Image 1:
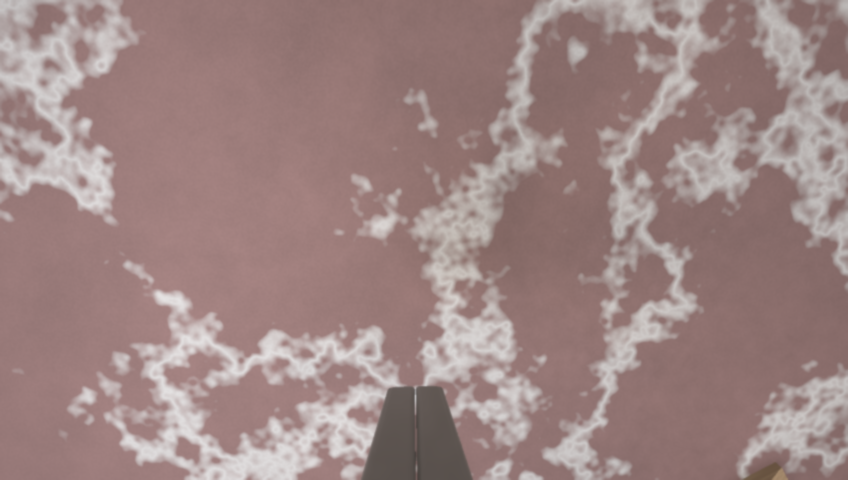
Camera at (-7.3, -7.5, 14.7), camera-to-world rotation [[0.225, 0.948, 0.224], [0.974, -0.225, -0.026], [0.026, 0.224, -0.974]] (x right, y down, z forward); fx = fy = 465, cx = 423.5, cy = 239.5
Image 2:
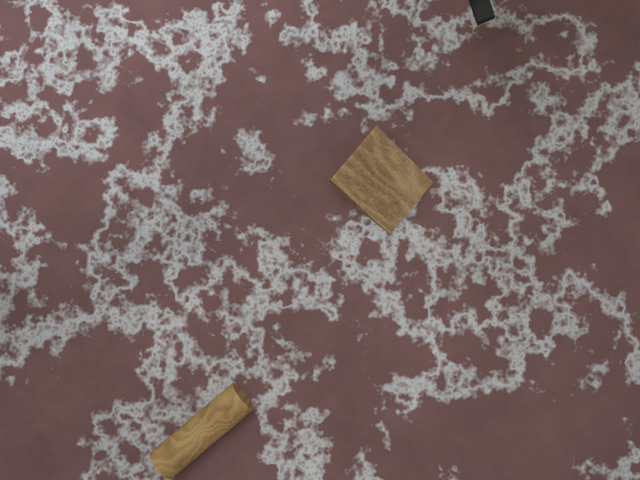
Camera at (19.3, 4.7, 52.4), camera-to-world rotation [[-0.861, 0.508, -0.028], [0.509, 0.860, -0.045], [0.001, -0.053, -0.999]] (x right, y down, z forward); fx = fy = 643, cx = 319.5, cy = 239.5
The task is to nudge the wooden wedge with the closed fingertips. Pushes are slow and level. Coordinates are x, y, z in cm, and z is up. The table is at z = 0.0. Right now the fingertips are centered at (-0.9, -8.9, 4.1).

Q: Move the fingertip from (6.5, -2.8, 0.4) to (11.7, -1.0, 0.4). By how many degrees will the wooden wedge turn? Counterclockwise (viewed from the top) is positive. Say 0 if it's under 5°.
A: 31
